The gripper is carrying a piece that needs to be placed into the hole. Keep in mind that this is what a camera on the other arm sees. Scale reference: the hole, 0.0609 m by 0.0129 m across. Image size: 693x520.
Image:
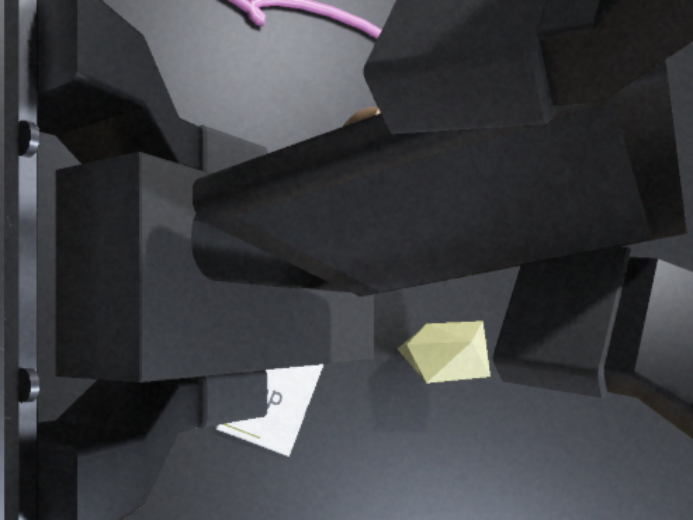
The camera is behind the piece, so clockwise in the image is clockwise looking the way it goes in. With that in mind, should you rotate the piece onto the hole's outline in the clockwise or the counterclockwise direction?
Rotate it in the counterclockwise direction.
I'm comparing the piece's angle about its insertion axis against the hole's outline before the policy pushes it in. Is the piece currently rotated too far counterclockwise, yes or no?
No.
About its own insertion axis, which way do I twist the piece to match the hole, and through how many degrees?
Counterclockwise, through 10.5 degrees.
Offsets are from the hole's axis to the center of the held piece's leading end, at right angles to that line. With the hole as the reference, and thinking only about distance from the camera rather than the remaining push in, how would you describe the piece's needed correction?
Further from the camera
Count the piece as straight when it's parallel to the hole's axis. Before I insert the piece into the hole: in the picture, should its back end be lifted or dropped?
Dropped
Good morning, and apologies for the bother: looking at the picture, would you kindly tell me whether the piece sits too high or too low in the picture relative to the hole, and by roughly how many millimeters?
Too high, by 1 mm
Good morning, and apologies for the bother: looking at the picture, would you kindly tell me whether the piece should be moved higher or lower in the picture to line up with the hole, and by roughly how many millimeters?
Lower, by 1 mm
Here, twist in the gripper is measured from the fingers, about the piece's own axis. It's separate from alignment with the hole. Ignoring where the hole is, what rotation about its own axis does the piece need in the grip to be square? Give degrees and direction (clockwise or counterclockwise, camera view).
20.1° clockwise
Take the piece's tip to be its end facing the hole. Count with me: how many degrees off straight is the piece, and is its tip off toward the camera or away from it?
2.5 degrees, toward the camera.
